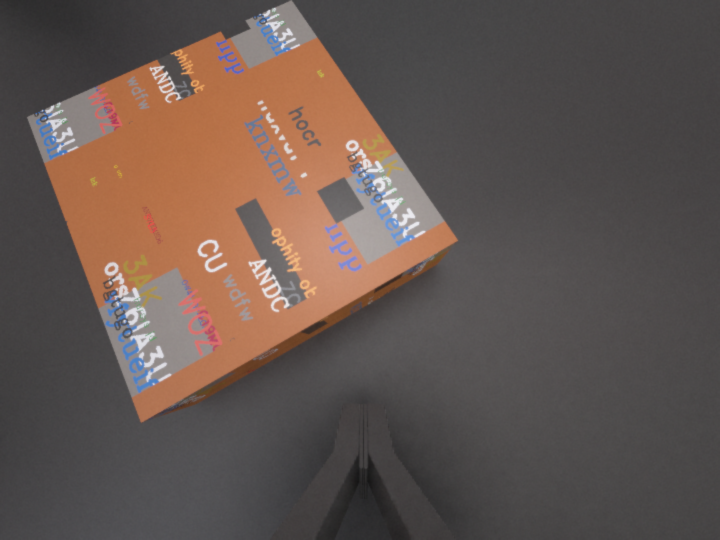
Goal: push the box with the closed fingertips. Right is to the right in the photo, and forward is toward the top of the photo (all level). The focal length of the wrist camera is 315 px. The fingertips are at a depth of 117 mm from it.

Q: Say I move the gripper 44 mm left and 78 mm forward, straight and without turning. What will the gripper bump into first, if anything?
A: The box
